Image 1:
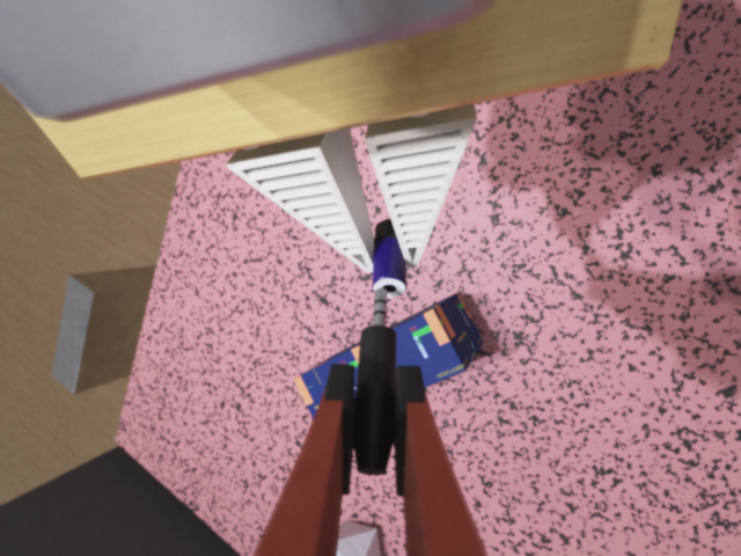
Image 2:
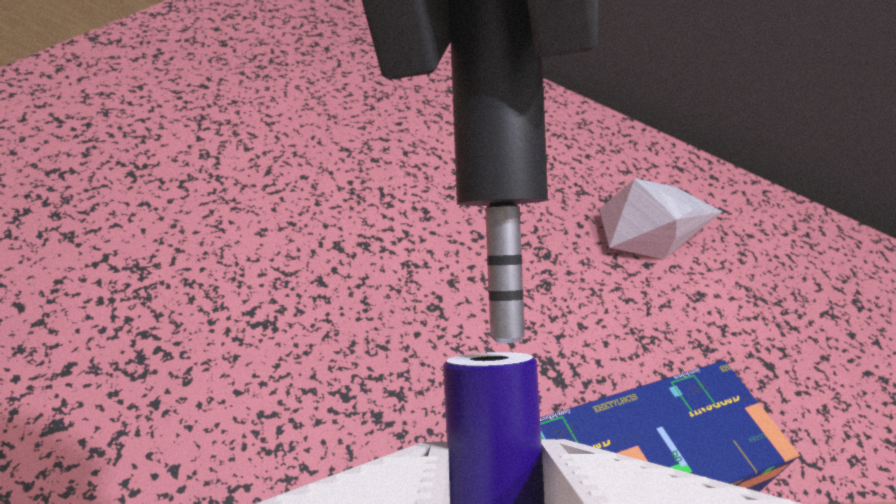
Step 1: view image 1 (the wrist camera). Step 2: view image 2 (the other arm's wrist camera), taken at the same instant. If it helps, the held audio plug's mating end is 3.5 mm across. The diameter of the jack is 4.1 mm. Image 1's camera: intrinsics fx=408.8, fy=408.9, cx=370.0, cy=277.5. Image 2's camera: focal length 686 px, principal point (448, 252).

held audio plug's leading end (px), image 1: (381, 290)
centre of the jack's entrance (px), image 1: (389, 288)
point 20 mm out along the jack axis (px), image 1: (388, 352)
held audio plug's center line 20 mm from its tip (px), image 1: (377, 356)
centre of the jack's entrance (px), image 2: (489, 358)
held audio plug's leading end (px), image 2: (507, 341)
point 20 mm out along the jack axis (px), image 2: (479, 166)
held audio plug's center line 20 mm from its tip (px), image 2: (499, 142)
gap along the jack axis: 0.002 m
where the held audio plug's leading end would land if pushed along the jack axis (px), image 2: (508, 360)
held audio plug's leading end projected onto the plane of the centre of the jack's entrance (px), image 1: (381, 284)

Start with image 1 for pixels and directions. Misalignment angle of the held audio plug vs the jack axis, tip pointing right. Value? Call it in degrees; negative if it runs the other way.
1.0

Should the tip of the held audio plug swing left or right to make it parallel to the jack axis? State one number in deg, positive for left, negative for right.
1.0

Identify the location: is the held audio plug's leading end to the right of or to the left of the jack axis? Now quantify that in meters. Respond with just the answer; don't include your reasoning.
0.002 m left

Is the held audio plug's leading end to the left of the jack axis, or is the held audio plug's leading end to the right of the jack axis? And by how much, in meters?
0.002 m left

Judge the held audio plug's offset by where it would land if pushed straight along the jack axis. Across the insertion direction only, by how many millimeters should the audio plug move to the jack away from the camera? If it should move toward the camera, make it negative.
+2 mm

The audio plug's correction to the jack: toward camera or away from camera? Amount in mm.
Away from camera, 2 mm.
